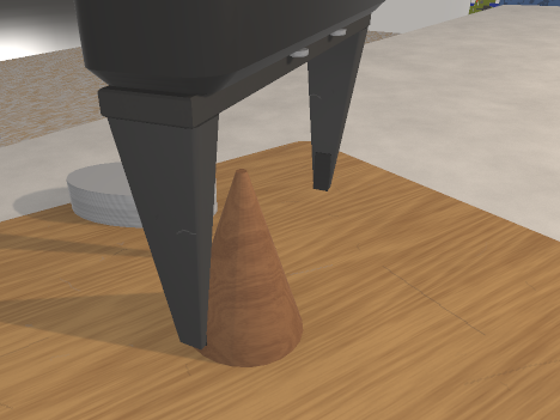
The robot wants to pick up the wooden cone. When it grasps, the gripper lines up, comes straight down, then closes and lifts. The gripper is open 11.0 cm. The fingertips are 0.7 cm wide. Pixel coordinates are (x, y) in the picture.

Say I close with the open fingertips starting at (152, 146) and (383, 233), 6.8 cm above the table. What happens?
It's held firmly, and lifts cleanly.
